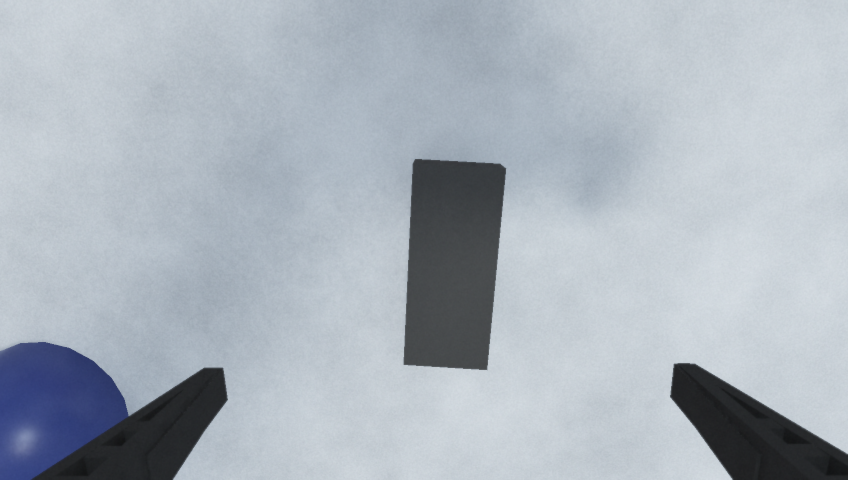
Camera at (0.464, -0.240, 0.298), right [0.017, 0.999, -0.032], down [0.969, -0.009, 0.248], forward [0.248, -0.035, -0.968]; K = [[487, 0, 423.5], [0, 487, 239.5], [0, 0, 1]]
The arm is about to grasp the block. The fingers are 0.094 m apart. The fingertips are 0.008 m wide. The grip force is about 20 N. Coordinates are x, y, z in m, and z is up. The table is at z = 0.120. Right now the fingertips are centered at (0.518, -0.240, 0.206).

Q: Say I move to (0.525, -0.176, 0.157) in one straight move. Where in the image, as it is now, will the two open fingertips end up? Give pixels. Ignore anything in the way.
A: (498, 320) and (809, 316)

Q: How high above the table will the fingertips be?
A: 0.037 m

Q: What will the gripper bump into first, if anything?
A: Nothing

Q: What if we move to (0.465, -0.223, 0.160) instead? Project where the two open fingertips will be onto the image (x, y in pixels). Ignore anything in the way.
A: (331, 123) and (677, 113)

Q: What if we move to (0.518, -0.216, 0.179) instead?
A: (354, 329) and (714, 325)

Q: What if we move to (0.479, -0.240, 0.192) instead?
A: (231, 191) and (661, 181)

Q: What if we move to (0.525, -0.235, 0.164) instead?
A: (303, 327) and (620, 324)
